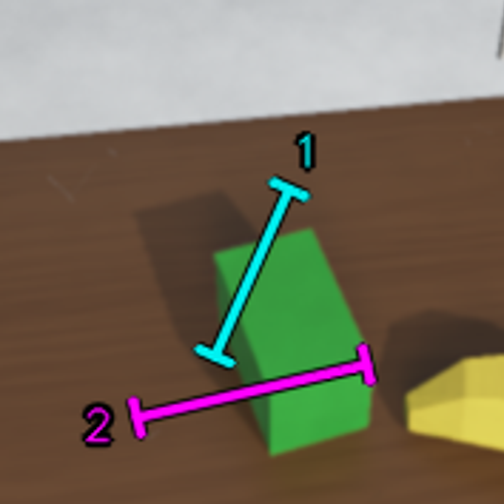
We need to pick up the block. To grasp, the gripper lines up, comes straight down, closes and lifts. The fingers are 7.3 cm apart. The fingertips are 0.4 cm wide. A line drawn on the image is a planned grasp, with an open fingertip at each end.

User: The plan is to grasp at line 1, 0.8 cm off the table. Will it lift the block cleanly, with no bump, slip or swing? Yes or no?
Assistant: No
